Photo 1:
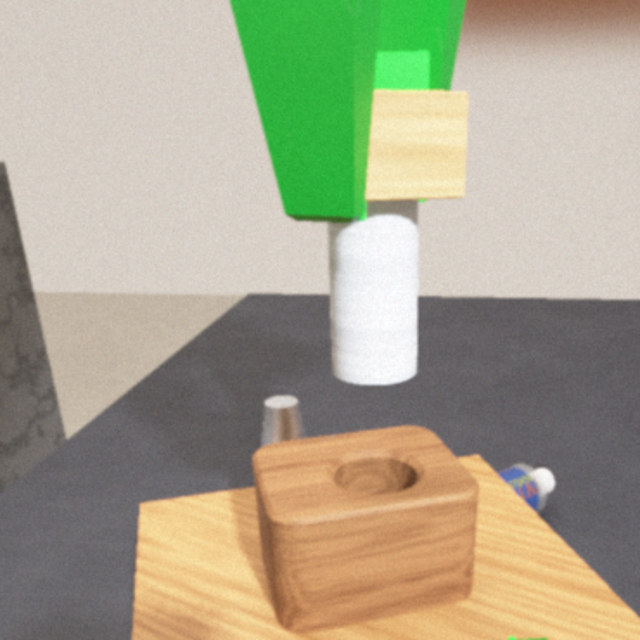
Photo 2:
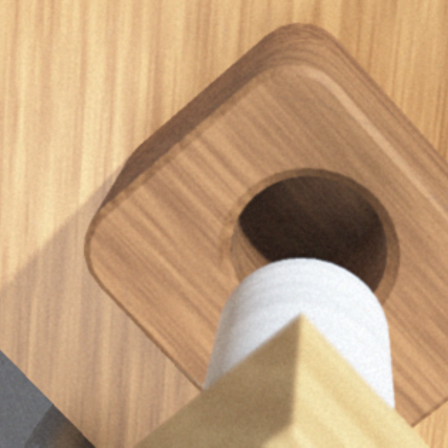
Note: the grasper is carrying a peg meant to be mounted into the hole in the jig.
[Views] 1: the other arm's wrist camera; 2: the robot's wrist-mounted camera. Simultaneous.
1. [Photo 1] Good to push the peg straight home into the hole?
Yes. It's lined up and straight, so push it straight in.
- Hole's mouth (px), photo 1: (375, 470)
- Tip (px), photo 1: (374, 370)
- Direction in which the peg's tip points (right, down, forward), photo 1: [0.00, 0.91, 0.41]
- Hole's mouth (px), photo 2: (308, 255)
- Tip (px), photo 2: (302, 339)
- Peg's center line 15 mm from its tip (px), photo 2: (298, 392)
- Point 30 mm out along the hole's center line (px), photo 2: (302, 335)
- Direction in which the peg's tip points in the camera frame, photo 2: [0.06, -0.21, 0.98]
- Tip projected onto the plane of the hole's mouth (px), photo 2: (309, 255)
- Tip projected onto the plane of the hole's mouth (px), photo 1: (375, 470)
